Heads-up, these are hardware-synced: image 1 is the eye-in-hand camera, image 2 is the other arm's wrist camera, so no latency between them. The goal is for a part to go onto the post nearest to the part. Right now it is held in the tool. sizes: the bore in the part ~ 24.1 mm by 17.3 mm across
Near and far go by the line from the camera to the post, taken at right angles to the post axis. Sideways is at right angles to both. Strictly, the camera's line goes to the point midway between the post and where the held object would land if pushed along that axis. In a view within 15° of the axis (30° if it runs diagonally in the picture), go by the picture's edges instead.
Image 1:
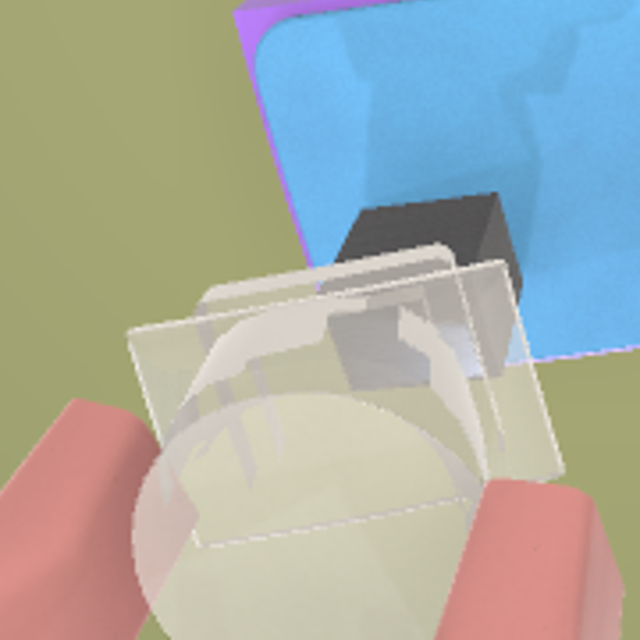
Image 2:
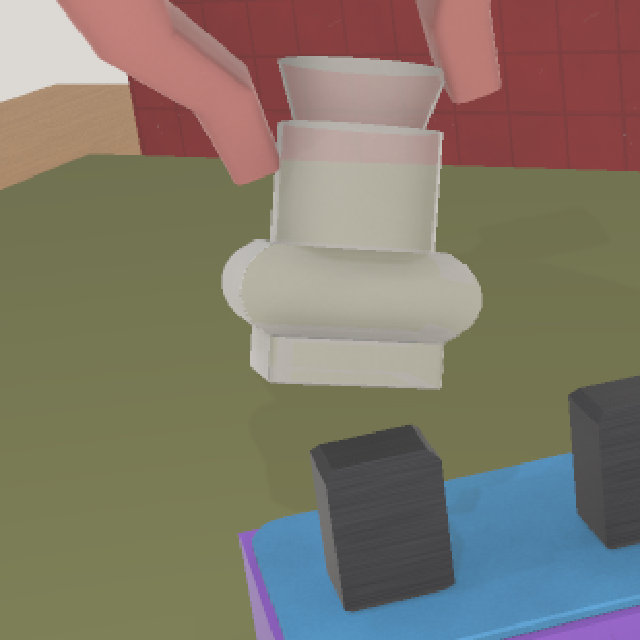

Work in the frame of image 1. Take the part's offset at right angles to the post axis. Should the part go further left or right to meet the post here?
right

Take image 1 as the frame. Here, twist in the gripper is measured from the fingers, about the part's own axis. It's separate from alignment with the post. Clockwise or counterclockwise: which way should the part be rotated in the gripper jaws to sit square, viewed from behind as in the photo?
Clockwise

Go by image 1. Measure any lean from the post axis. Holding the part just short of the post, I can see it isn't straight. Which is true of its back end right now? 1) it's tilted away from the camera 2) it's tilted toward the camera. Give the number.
2

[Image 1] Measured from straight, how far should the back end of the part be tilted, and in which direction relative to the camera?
19°, away from the camera

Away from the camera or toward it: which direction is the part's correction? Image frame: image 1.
Away from the camera.

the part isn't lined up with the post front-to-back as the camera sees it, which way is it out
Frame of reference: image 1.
forward, toward the camera

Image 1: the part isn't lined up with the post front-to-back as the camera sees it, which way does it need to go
back, away from the camera

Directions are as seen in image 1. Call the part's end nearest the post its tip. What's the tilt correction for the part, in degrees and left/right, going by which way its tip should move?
4° right

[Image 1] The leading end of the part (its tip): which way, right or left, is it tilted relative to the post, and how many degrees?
Left, 4°

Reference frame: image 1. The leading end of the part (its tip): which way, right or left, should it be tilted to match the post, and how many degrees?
Right, 4°
